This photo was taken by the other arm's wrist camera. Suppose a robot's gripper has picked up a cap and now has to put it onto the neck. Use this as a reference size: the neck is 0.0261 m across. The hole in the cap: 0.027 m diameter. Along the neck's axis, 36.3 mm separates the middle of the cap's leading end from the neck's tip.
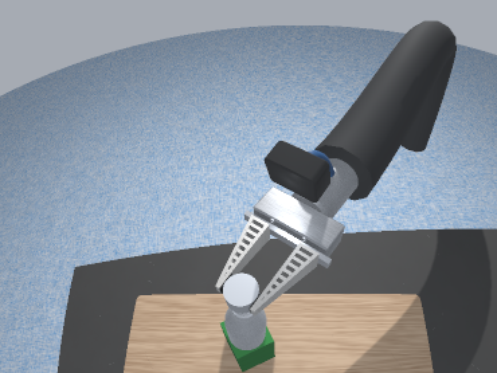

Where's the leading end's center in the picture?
(242,297)

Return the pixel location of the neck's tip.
(244,305)

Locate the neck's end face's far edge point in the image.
(242,294)

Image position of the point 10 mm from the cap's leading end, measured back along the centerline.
(241,293)

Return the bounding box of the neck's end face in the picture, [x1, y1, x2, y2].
[231, 293, 256, 318]

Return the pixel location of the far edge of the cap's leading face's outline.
(241,282)

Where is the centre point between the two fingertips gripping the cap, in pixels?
(234,300)

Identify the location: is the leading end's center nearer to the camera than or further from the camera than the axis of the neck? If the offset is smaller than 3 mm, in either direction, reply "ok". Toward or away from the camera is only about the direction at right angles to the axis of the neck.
nearer

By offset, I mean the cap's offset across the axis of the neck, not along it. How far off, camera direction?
5.2 mm too close to the camera.

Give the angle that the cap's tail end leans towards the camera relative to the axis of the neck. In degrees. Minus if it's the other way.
-2

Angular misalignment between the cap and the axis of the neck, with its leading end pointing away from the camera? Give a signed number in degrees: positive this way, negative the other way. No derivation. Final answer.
-2

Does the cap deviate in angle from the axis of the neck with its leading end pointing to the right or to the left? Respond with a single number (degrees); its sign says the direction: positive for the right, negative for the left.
+3
